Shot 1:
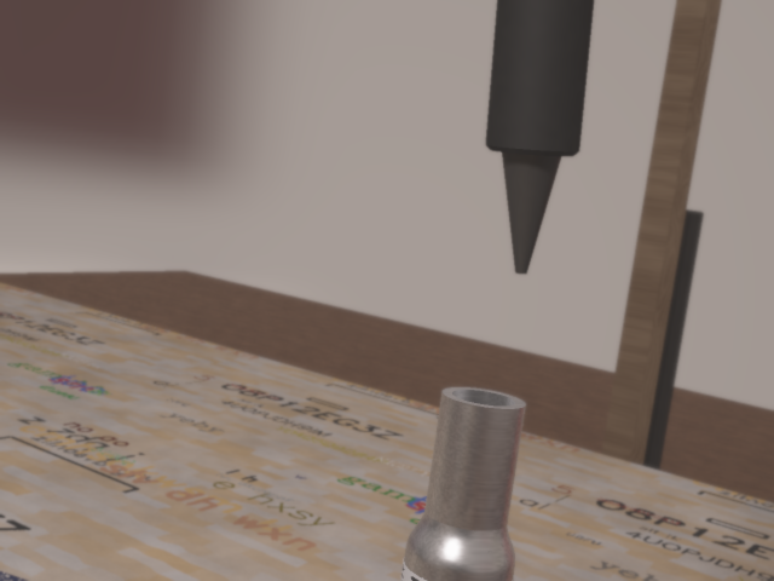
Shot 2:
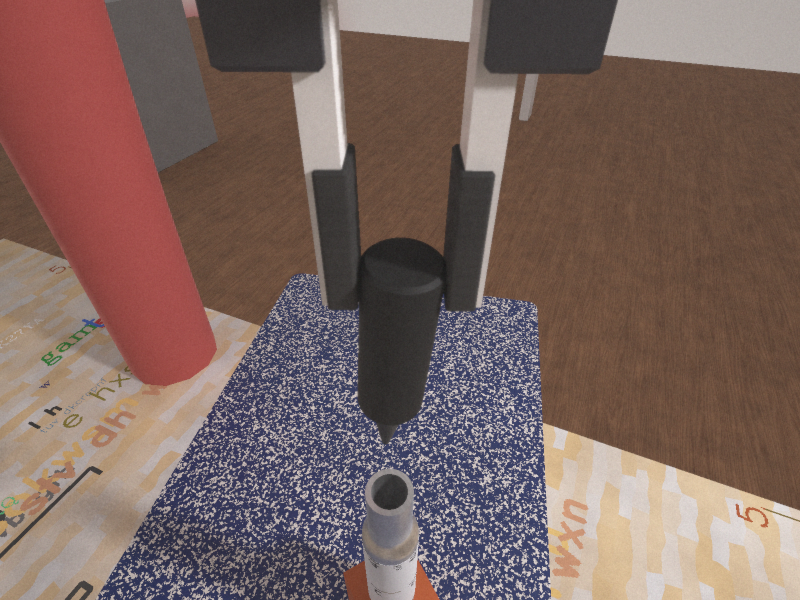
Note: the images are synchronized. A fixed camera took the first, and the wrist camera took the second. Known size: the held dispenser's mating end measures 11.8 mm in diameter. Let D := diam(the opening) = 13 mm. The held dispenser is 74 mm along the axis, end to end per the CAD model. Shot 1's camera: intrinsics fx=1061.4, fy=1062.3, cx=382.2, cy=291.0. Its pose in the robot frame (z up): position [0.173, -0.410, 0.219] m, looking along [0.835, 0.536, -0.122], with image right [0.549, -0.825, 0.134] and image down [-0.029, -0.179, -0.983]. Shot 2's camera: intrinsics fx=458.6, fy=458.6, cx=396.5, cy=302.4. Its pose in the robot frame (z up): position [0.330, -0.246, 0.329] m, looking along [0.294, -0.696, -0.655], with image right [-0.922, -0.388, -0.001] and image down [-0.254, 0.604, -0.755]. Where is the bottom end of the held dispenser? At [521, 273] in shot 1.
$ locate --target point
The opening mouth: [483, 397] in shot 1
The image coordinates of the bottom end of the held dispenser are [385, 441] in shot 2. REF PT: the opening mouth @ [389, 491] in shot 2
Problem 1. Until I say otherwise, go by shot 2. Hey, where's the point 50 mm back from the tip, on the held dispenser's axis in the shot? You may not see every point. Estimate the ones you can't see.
[396, 336]
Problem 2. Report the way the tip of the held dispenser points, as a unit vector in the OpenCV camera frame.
[-0.07, 0.71, 0.70]
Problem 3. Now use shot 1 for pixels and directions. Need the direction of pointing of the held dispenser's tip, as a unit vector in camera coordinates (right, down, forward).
[-0.06, 0.98, 0.18]
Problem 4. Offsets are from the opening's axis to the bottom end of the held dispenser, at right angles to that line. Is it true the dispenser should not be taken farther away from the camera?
Yes
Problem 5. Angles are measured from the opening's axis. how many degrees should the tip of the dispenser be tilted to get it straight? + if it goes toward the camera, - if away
+4°
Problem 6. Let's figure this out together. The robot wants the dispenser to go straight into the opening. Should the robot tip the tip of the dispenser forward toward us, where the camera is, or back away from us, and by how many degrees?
Forward toward us, 4 degrees.
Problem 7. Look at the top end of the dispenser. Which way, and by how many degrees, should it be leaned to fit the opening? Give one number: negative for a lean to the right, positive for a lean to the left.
-4°
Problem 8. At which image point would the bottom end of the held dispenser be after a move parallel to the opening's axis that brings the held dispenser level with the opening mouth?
[501, 399]
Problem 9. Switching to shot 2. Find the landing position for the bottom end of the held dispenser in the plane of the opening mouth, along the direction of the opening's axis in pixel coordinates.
[386, 481]
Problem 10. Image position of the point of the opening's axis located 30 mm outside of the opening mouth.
[388, 443]
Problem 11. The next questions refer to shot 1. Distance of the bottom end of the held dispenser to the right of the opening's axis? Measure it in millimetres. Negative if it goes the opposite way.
3.6
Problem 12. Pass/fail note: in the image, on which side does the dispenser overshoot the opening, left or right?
Right
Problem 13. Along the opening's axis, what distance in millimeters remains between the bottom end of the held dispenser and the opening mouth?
25.9 mm
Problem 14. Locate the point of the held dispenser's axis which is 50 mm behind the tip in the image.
[544, 14]
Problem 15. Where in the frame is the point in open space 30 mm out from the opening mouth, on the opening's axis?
[505, 250]
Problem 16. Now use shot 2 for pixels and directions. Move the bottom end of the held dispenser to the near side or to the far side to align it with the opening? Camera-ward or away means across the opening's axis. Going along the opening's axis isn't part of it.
near side
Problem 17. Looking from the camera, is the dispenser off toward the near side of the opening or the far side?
Far side
